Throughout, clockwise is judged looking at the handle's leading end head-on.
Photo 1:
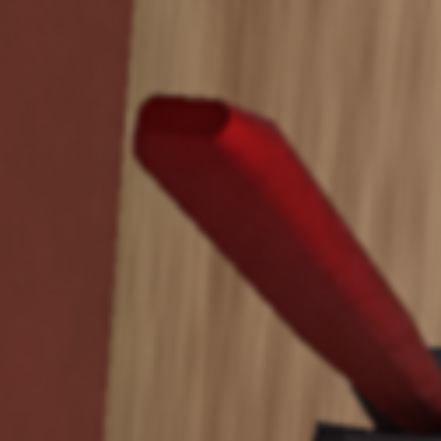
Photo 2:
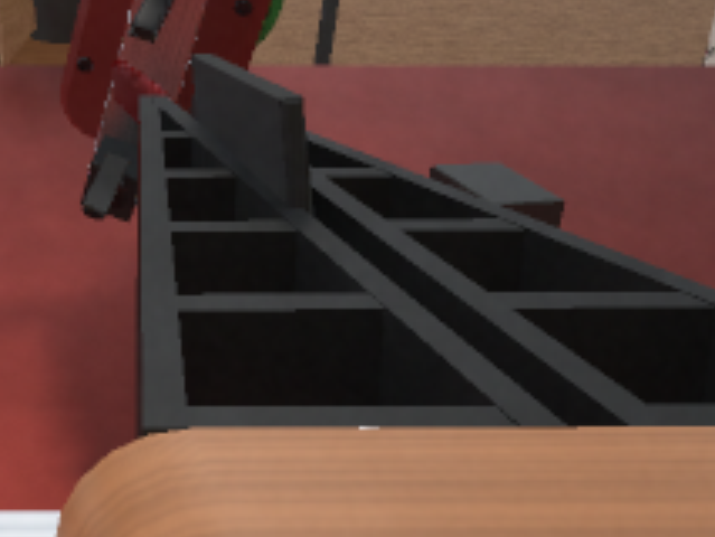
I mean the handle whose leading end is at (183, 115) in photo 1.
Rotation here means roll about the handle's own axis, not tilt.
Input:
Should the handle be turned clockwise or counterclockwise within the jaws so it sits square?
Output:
Counterclockwise
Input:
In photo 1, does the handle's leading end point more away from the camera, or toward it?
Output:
Toward
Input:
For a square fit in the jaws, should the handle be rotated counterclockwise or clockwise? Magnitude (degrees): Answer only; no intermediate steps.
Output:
Counterclockwise, 6.3 degrees
